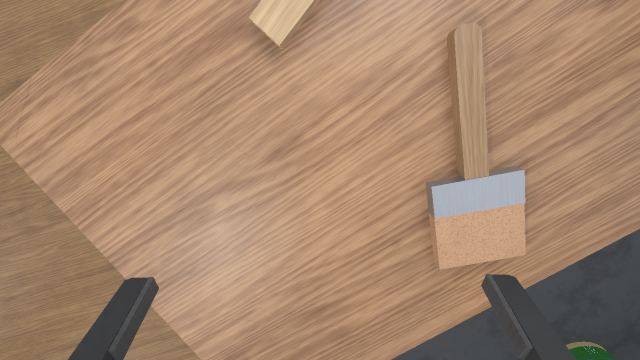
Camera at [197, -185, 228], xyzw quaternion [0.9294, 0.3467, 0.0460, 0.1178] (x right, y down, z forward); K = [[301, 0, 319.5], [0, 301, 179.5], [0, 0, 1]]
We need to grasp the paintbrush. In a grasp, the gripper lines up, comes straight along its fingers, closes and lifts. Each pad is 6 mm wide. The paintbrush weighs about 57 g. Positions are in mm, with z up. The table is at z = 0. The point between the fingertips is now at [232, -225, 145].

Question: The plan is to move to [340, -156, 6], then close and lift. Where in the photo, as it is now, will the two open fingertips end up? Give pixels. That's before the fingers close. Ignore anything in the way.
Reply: [416, 198] and [548, 197]

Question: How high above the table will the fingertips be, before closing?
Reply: 6 mm

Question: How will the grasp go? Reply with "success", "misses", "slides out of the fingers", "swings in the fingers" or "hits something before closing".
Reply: success
